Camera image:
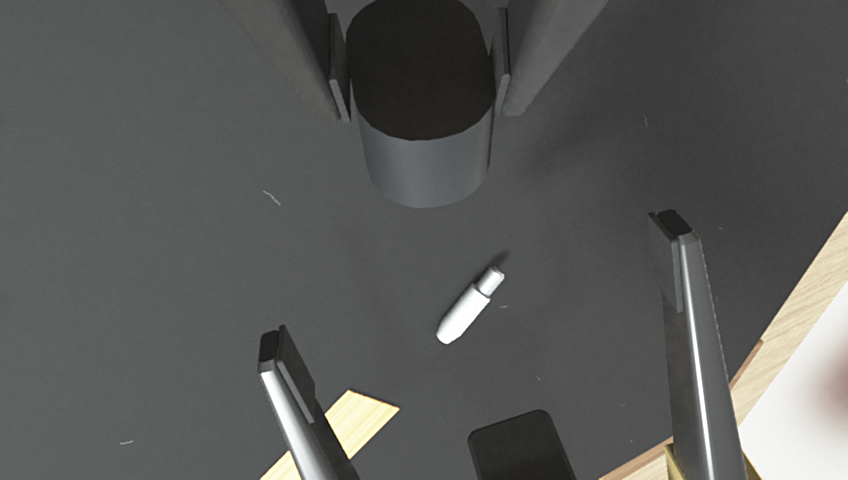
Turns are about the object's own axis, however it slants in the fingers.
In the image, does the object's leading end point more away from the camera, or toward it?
away

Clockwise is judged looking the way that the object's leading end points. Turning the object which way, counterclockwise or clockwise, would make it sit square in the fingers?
clockwise

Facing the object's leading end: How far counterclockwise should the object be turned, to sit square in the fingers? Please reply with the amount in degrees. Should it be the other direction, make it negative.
8

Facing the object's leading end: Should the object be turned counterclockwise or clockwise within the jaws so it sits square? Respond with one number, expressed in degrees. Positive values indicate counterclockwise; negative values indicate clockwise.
8

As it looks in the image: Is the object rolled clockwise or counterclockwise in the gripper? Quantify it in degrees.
8 degrees counterclockwise
